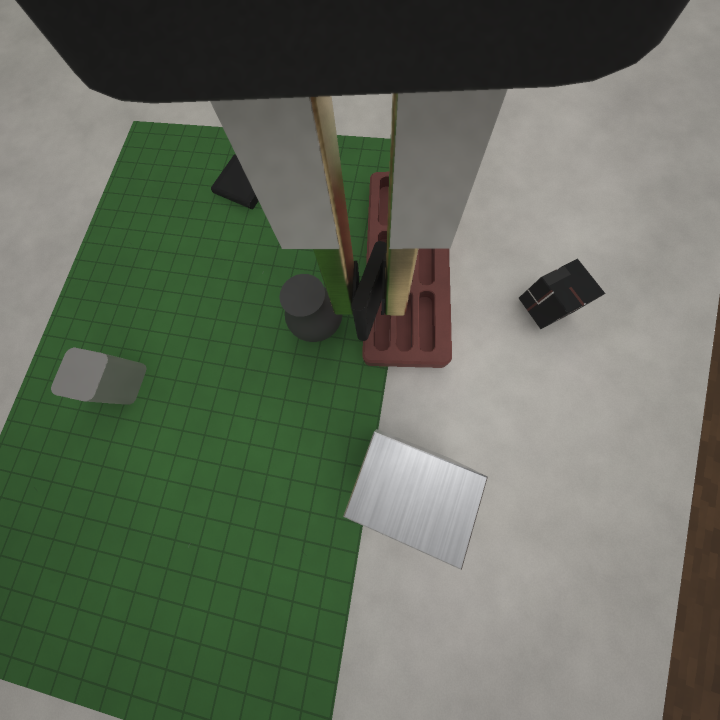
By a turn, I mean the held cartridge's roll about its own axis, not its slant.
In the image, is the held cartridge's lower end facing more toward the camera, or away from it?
away
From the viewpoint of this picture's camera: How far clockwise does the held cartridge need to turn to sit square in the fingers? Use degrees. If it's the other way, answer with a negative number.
-16
